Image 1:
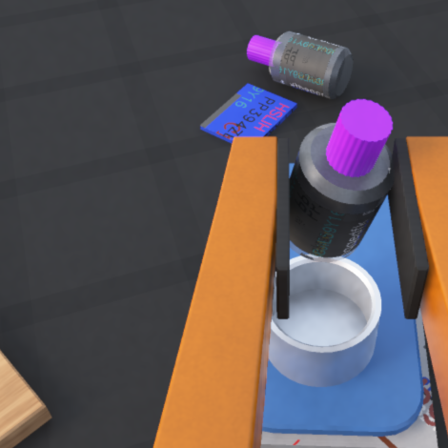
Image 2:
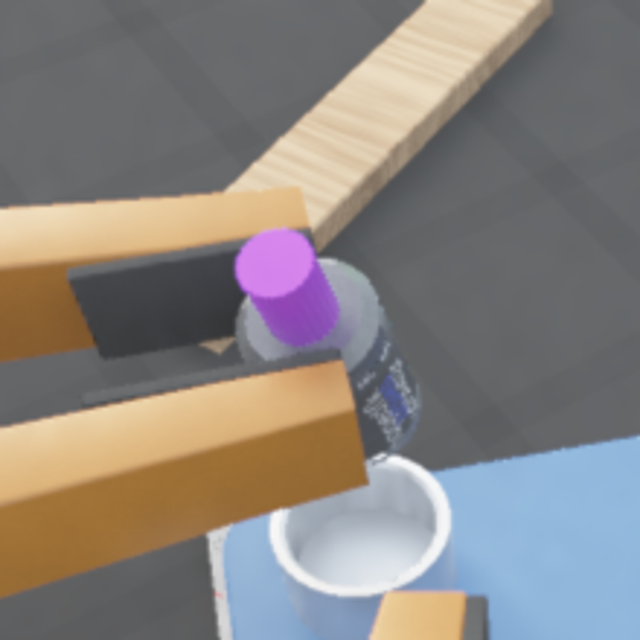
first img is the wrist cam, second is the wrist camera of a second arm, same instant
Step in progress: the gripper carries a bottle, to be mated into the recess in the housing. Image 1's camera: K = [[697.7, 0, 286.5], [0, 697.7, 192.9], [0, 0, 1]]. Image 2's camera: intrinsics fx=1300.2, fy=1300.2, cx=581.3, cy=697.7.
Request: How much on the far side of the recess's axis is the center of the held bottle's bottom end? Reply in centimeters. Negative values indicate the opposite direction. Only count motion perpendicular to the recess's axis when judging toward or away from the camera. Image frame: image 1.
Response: 0.35
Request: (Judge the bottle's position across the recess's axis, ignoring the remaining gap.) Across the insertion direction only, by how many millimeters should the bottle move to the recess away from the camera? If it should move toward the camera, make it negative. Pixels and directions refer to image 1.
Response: -3.5 mm
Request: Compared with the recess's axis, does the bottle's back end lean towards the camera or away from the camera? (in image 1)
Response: towards
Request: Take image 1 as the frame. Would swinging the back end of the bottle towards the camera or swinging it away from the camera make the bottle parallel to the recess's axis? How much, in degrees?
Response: 10° away
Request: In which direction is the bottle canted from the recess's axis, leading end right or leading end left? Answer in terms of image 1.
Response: left
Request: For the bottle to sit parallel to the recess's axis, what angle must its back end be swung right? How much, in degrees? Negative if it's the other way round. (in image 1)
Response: -12
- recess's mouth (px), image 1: (321, 299)
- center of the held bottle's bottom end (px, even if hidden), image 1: (318, 227)
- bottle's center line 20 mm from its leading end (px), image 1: (339, 181)
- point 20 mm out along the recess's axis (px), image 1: (324, 251)
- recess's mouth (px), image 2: (360, 521)
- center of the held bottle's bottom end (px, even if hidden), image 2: (360, 416)
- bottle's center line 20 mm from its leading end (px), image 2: (323, 350)
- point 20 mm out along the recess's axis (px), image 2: (344, 447)
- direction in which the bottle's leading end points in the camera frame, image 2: [0.11, 0.28, 0.95]
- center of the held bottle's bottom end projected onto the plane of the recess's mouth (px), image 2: (379, 511)
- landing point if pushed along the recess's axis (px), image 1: (315, 288)
